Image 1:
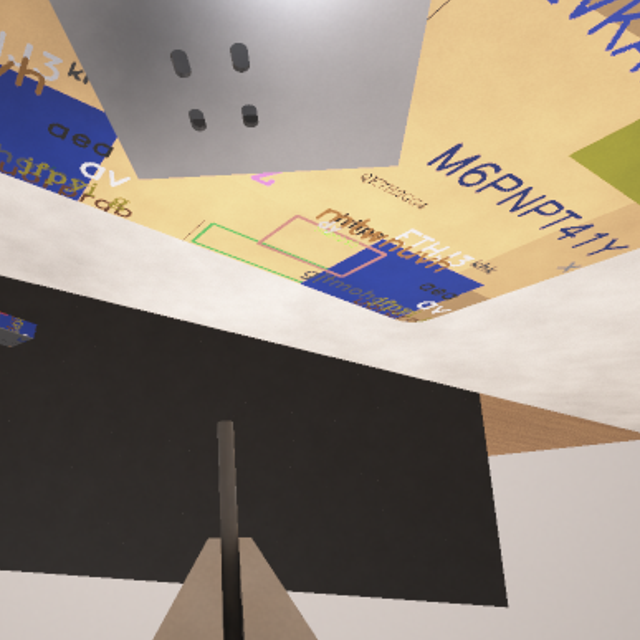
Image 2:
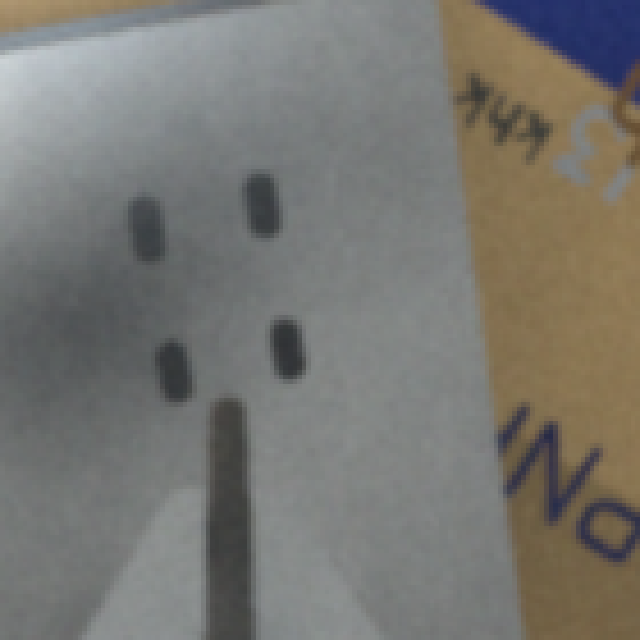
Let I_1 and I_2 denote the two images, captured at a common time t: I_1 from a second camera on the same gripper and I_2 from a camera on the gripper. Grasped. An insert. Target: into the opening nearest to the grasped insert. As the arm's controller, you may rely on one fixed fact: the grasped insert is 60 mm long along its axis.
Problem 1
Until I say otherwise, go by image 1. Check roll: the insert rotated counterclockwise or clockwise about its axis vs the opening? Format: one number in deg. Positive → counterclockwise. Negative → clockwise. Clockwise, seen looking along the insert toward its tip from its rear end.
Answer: -9
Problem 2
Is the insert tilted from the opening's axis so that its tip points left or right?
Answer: Left
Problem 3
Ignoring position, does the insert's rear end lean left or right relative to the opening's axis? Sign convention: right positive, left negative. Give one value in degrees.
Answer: 7
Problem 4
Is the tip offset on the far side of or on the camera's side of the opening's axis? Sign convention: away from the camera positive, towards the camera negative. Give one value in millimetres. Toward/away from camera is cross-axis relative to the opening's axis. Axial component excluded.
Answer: -0.2
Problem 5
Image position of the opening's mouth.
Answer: (249, 116)
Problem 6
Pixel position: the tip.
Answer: (225, 425)
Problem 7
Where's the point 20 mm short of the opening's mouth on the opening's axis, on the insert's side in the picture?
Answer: (245, 174)
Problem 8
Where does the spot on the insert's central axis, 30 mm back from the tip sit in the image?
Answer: (231, 593)
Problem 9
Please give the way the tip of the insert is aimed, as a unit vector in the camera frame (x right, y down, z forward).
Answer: [-0.02, -0.89, 0.46]
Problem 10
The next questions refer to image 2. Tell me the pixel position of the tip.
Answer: (228, 439)
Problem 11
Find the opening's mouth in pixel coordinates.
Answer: (147, 228)
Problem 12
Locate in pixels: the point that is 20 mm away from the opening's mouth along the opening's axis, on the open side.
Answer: (160, 264)
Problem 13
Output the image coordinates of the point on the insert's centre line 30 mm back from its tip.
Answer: (229, 585)
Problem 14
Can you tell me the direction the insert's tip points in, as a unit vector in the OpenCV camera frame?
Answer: [-0.02, -0.33, 0.94]
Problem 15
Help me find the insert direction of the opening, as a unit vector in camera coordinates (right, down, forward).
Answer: [-0.14, -0.31, 0.94]
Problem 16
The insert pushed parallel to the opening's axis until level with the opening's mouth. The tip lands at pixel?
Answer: (147, 230)
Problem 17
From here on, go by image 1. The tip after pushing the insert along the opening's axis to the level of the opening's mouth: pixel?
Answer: (249, 115)
